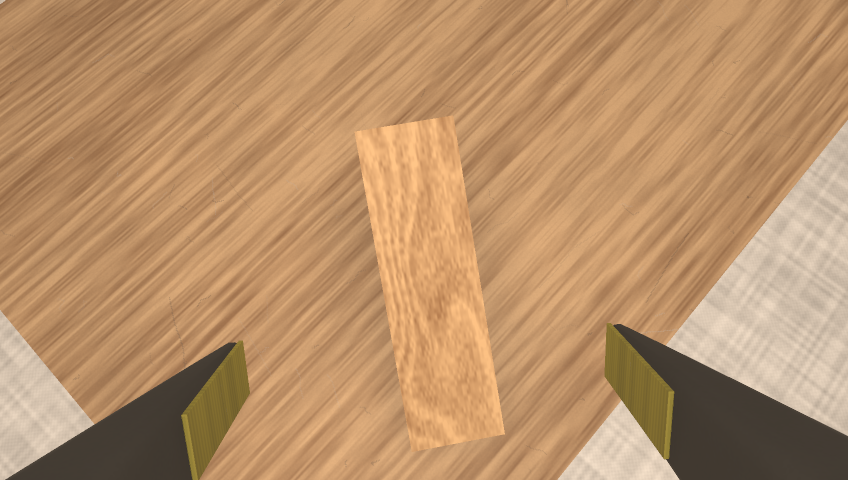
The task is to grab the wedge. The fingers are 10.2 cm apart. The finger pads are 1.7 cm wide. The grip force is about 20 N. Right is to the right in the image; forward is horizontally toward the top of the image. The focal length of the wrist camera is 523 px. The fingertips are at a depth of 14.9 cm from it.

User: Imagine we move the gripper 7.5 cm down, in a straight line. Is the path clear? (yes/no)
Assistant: no

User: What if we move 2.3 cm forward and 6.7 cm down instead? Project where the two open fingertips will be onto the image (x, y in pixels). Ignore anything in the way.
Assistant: (305, 317) and (548, 306)

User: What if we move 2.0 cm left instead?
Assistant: (175, 366) and (533, 349)

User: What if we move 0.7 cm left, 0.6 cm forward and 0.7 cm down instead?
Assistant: (234, 349) and (573, 333)

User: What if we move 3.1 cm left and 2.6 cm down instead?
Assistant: (178, 368) and (485, 354)
